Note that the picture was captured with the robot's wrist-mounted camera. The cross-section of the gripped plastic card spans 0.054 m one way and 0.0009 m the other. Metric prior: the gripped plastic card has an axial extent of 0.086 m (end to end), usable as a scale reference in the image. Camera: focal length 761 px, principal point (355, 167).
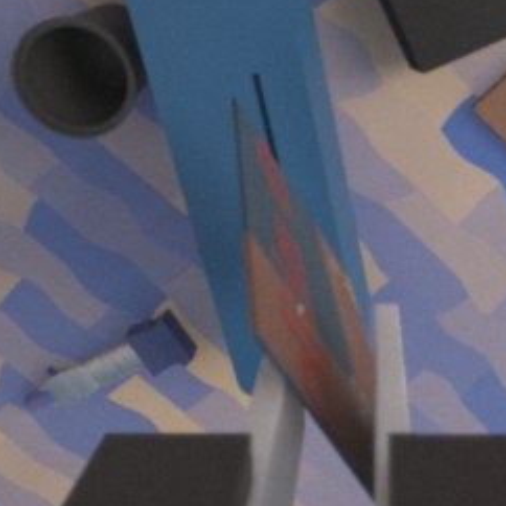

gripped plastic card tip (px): (294, 194)
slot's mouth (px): (279, 178)
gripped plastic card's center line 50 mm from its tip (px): (323, 319)
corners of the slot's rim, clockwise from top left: (252, 77), (259, 75), (304, 269), (298, 270)
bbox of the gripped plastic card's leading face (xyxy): [235, 101, 346, 276]
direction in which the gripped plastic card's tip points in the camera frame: [-0.17, -0.39, 0.90]
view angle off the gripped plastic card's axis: 26°
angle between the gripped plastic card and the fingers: 16°
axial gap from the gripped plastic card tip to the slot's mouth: 16.2 mm
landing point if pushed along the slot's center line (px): (302, 166)

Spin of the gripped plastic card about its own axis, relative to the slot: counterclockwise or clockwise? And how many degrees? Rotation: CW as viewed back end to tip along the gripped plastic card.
counterclockwise, 17°

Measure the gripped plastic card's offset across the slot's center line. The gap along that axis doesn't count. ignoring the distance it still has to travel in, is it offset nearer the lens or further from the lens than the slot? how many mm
nearer the lens, 4.8 mm

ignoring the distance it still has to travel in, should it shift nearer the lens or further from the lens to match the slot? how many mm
further from the lens, 4.8 mm

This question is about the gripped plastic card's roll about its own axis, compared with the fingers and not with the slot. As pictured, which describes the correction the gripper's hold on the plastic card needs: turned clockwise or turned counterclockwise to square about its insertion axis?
It needs to be turned clockwise.

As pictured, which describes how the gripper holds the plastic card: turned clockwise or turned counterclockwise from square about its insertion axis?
It's held turned counterclockwise from square.
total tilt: 13°
